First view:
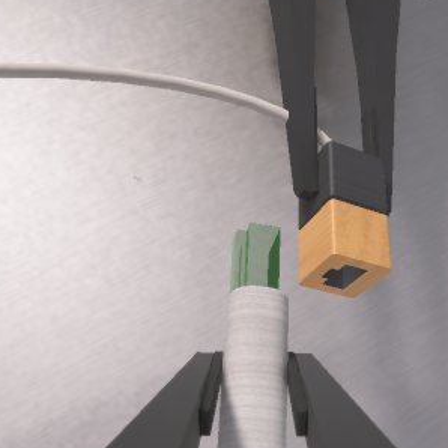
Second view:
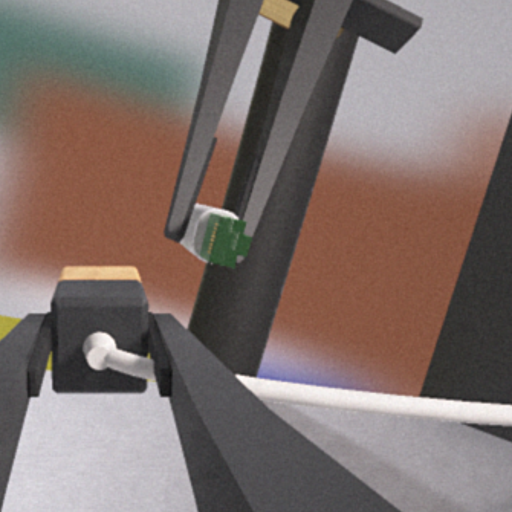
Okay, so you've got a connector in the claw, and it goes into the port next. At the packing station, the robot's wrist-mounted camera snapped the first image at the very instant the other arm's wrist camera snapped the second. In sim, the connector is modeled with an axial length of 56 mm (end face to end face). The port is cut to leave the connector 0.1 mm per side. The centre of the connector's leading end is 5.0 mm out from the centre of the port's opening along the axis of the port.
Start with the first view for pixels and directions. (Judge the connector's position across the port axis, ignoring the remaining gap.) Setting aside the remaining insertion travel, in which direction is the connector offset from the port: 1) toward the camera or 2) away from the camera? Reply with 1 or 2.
1

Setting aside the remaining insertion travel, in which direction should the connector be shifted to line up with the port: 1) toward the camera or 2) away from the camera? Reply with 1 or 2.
2

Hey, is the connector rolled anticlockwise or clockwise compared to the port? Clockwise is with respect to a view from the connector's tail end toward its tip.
Anticlockwise

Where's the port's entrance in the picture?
(344, 277)

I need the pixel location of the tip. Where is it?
(259, 238)

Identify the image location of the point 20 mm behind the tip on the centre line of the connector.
(256, 322)

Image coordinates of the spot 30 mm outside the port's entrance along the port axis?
(349, 387)

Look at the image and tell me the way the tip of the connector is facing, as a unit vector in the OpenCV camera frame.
[0.02, -0.93, 0.38]

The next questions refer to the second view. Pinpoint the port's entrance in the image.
(99, 305)

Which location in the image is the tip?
(227, 242)

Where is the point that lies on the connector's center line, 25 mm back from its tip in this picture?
(210, 233)

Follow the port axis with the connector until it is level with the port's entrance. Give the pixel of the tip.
(231, 244)

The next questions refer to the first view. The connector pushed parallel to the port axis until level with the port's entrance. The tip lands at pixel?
(259, 218)

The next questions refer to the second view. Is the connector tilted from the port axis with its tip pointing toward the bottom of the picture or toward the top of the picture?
Up

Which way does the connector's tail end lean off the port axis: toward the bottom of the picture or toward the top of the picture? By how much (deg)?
1.5 degrees down
